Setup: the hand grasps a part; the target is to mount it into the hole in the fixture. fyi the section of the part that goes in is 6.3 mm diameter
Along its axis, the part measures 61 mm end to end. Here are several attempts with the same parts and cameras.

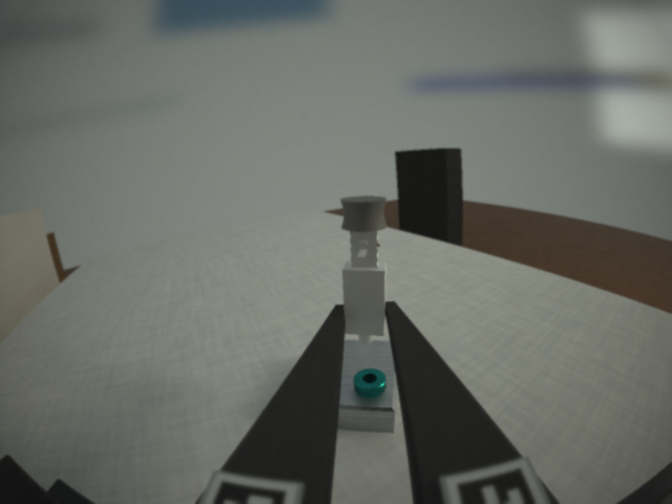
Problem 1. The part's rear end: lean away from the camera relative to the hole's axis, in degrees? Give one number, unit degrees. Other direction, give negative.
0

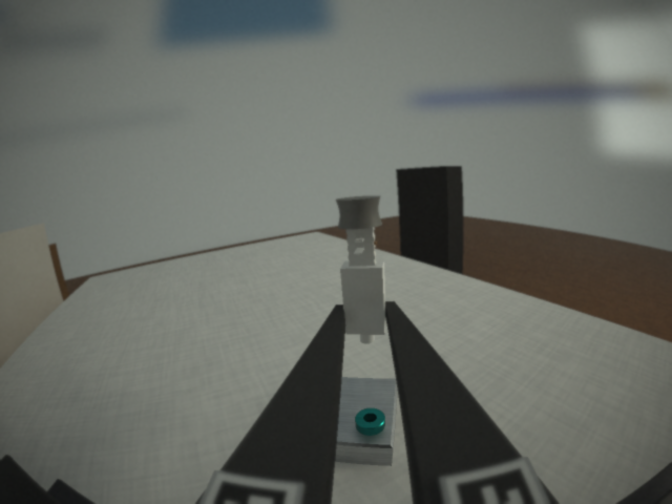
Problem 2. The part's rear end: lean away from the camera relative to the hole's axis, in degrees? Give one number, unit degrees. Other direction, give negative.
0
